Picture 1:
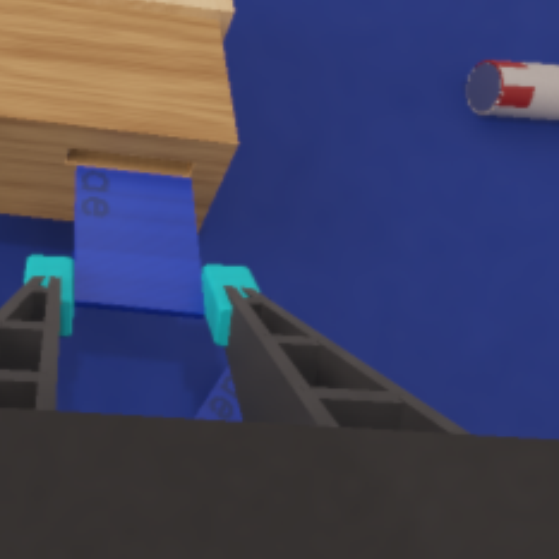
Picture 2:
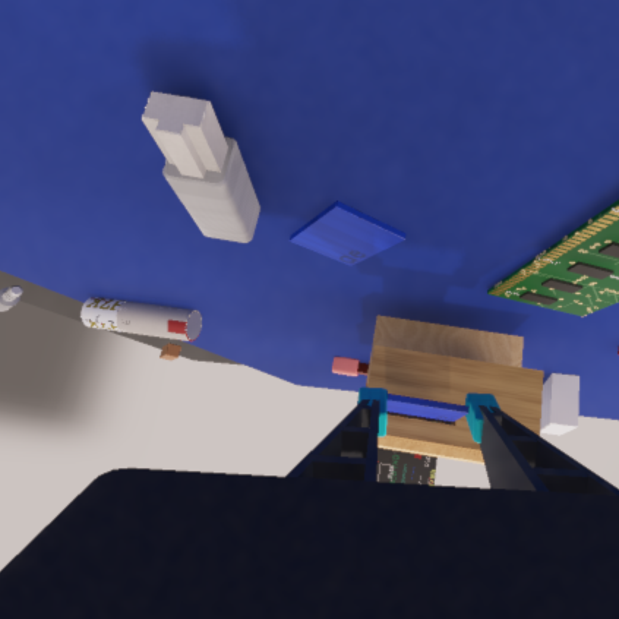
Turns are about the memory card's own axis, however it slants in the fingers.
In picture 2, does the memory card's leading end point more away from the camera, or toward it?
Away
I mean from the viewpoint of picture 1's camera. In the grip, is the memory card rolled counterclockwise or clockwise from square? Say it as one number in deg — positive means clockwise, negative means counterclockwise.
6
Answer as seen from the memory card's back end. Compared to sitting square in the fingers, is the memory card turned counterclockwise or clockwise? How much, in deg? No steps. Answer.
Clockwise, 6°
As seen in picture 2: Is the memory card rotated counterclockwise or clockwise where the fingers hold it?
Clockwise
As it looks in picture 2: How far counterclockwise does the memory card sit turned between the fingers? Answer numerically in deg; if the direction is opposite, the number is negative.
-6
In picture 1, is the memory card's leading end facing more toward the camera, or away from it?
Away
